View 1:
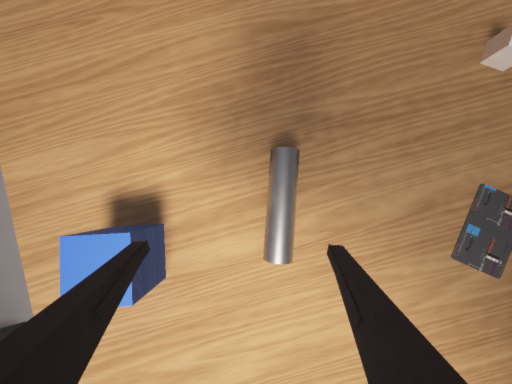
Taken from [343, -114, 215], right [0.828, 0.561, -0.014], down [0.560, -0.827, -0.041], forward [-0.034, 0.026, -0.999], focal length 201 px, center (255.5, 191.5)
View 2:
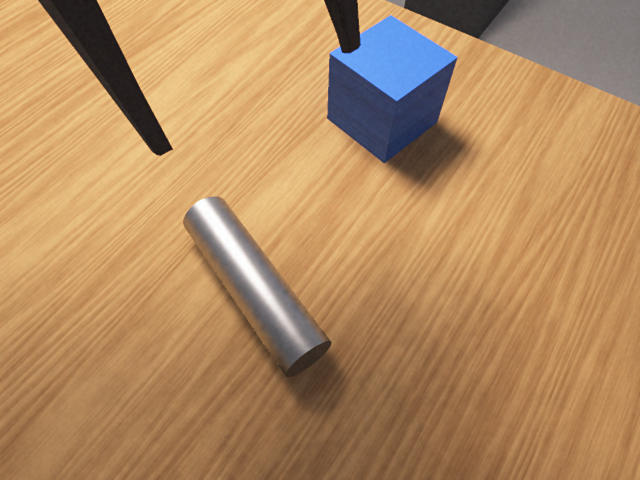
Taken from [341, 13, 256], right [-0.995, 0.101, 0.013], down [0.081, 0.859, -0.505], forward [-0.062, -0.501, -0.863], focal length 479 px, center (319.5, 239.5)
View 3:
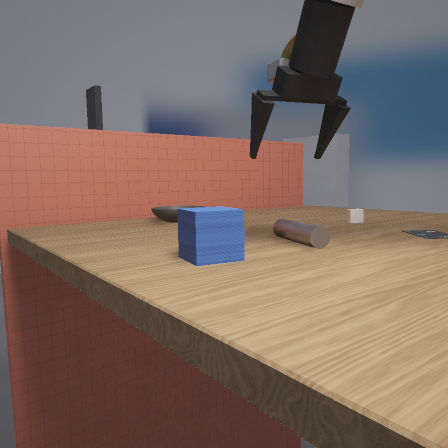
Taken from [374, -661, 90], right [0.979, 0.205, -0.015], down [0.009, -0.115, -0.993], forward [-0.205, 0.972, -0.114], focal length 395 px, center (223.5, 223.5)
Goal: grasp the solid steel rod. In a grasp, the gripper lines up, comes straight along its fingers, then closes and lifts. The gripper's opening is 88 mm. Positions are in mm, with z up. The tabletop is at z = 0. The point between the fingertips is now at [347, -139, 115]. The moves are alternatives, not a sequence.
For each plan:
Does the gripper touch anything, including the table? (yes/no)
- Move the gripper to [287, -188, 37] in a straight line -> yes
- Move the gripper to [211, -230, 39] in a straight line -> yes
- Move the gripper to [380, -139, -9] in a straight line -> yes
